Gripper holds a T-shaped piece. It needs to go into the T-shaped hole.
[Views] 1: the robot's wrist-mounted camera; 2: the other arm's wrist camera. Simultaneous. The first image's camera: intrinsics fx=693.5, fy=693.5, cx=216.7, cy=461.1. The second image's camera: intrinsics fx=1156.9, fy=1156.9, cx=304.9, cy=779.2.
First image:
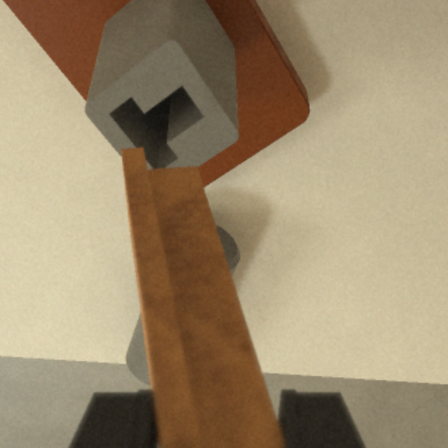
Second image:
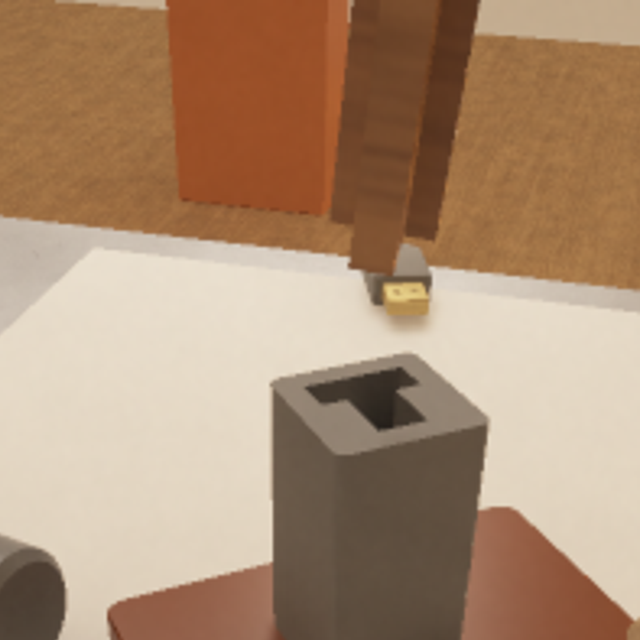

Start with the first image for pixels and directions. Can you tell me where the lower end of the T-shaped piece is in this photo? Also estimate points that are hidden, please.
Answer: [161, 183]
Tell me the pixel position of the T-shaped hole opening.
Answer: [162, 123]
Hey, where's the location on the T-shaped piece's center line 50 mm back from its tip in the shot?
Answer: [190, 316]
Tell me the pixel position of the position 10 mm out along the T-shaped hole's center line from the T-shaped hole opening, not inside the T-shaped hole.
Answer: [160, 145]
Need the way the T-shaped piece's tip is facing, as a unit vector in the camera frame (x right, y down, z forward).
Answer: [-0.15, -0.71, 0.69]
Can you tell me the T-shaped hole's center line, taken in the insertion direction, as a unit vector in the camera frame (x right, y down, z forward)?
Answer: [0.00, -0.79, 0.62]
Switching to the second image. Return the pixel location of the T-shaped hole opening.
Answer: [377, 400]
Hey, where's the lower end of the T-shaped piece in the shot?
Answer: [378, 243]
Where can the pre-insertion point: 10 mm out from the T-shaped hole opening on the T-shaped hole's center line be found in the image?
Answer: [381, 338]
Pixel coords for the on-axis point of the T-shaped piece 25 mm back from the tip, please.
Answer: [406, 51]
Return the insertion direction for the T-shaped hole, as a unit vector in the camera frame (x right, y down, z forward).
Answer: [-0.01, 0.71, 0.71]
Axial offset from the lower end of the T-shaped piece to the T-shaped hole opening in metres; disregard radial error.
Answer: 0.0239 m
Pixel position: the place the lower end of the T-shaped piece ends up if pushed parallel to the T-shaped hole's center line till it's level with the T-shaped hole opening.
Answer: [370, 401]
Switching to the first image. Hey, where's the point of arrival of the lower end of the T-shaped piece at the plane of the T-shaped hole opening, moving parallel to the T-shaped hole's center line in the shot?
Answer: [165, 127]
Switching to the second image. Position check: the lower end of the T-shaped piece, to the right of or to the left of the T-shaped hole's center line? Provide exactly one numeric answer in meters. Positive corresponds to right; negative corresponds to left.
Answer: -0.0011
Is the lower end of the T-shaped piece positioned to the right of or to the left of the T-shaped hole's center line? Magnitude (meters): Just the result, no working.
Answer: left, 0.0011 m
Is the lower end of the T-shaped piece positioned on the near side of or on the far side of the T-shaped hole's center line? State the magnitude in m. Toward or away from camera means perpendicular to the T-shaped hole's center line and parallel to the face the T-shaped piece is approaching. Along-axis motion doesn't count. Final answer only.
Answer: near side, 0.0005 m
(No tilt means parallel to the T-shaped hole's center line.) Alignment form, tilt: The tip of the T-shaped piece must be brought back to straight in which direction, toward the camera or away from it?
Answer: The tip must be brought back 9° toward the camera.
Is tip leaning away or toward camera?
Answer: away
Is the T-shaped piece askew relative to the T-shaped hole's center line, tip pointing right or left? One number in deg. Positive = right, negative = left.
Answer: -5
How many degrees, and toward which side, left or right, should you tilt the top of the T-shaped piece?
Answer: 5 degrees, left
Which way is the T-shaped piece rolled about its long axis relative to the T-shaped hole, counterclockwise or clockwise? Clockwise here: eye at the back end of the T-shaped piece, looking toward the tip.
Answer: clockwise
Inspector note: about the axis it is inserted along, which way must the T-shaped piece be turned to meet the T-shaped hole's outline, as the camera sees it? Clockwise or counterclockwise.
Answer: counterclockwise
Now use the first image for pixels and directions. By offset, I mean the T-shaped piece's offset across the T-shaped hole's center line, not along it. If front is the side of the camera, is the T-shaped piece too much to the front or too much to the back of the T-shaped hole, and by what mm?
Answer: Too much to the back, 0.9 mm.
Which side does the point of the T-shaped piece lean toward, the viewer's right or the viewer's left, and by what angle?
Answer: The viewer's left, 8°
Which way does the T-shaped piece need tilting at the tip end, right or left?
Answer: Right
